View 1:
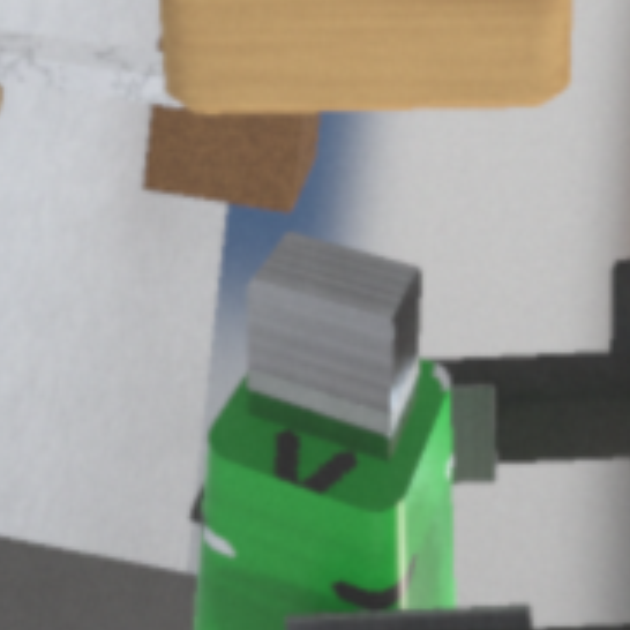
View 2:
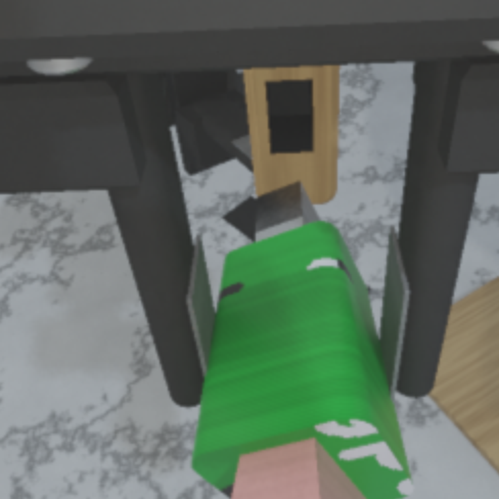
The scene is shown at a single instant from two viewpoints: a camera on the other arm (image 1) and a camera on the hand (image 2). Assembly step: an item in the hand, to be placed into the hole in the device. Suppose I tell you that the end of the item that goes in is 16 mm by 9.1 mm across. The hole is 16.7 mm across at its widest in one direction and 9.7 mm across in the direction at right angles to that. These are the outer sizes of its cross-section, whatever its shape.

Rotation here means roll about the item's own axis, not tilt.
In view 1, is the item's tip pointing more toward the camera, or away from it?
Toward
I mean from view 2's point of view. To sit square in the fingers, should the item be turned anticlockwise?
No
